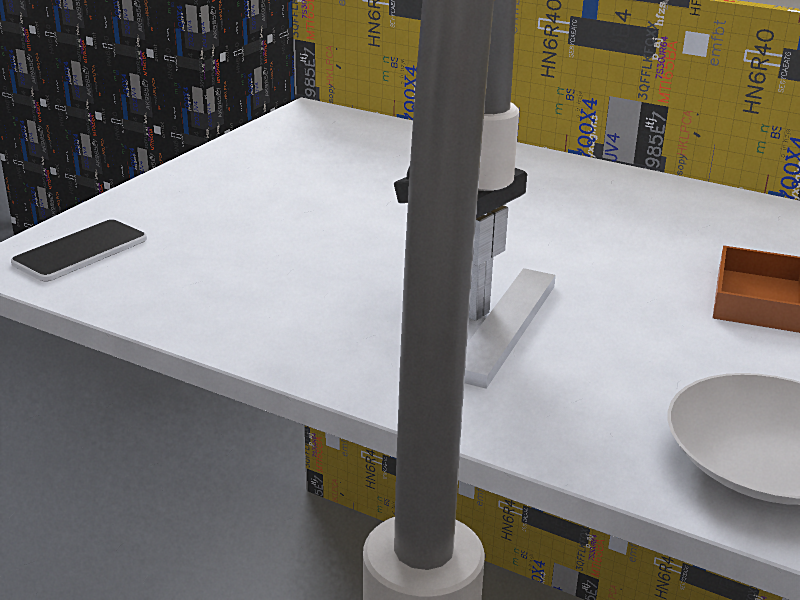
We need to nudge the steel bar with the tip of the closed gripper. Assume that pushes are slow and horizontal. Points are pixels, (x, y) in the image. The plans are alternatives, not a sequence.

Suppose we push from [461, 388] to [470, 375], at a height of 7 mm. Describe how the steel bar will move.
It slides along with almost no turn.

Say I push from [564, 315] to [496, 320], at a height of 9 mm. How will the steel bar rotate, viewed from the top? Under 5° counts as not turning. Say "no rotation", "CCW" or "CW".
CCW

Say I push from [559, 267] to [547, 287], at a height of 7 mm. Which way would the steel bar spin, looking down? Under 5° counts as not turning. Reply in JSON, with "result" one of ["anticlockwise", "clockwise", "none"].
{"result": "none"}

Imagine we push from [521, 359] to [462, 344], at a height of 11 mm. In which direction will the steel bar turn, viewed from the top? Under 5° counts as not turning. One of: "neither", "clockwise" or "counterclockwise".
clockwise

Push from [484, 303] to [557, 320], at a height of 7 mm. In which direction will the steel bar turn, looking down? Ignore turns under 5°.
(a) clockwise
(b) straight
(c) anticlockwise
a

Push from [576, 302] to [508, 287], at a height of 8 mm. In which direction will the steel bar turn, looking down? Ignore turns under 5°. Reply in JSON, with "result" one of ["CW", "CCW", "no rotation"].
{"result": "CCW"}

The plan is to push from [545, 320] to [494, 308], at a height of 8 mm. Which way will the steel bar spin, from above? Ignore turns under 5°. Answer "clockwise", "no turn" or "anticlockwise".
anticlockwise

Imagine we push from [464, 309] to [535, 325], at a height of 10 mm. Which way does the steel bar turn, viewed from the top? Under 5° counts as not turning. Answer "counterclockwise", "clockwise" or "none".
clockwise

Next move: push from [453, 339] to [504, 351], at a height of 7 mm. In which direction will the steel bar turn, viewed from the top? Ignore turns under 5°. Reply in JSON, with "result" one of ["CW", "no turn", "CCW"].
{"result": "CCW"}
